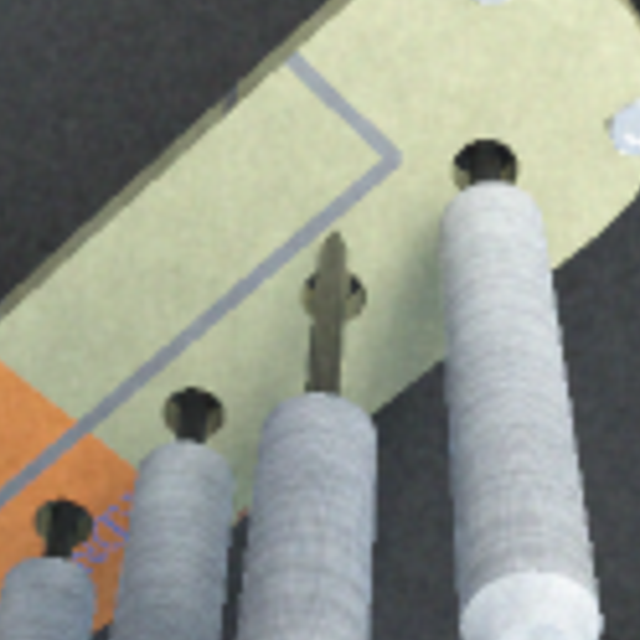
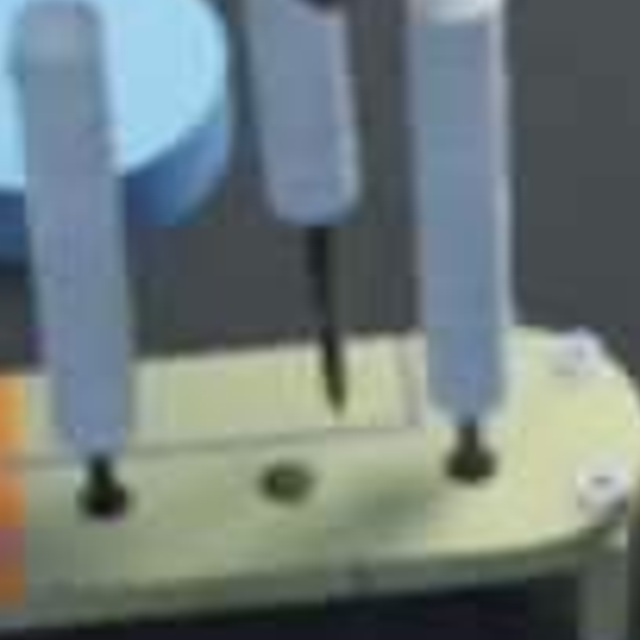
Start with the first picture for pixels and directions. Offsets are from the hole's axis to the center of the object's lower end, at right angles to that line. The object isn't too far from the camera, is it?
No, it isn't.
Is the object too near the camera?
Yes
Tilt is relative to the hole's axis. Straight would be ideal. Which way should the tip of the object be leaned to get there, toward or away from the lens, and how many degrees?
Away from the lens, 2°
